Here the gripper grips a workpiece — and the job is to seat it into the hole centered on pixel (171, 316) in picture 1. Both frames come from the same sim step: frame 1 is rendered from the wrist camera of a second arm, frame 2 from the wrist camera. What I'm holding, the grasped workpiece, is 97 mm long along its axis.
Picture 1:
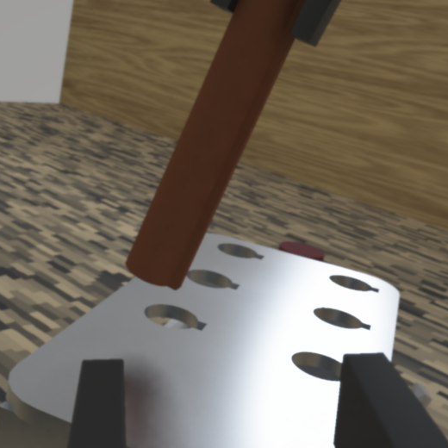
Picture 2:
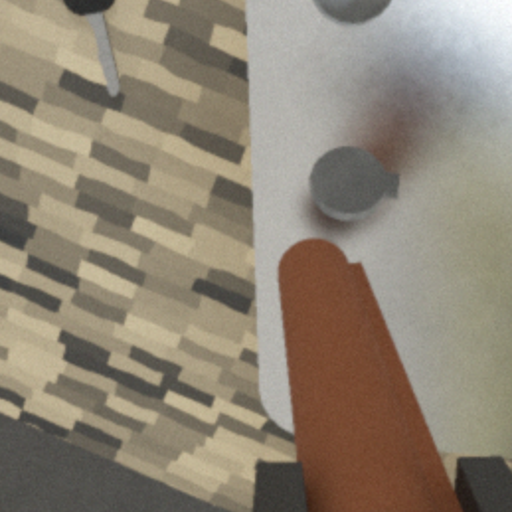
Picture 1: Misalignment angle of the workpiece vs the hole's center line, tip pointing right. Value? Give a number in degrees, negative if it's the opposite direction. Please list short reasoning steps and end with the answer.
Tip at (148, 274)
50 mm back along its center line: (210, 133)
If it were straight, that would be at (176, 123)
The difference has a component of 36.0 px right
At about 3.28 px/mm, that's 36.0 / 3.28 = 11.0 mm
Its rear end leans asin(11.0 / 50) = 13° that way, so its tip points left
Answer: -13

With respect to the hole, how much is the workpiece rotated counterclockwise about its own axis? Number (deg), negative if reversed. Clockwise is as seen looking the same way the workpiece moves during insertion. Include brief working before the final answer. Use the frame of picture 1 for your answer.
Across its tip, its midline runs from (124, 261) to (172, 287)
Matched to the hole, that would run from (124, 261) to (172, 287)
So it's rolled about 0°
Answer: 0

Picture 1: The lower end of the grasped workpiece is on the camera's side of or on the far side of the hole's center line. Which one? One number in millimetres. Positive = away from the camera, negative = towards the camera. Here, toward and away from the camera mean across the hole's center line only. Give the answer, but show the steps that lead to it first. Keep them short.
Picture 1: tip at (148, 274), hole at (171, 316)
Picture 2: tip at (313, 271), hole at (347, 184)
Let g be the gap along the axis, d the offset away from picture 1's camera, and s the offset to the right in picture 1
s ≈ -10.1 mm
In picture 1 it looks 11.6 mm out along the axis: 0.92 g + 0.4 d + 0.01 s = 11.6
In picture 2 it looks 21.3 mm out along the axis: 0.34 g - 0.82 d - 0.46 s = 21.3
Solving: g = 18.3 mm, d = -12.7 mm
Answer: -12.7
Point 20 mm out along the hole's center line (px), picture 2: (339, 214)
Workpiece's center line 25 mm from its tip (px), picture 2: (323, 315)
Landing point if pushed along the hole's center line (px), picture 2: (322, 240)
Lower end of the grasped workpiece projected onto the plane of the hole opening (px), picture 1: (138, 325)

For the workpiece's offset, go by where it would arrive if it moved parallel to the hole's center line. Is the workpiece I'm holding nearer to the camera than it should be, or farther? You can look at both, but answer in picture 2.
It's farther than it should be.

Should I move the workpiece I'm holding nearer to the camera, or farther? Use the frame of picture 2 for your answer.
I should move it nearer.
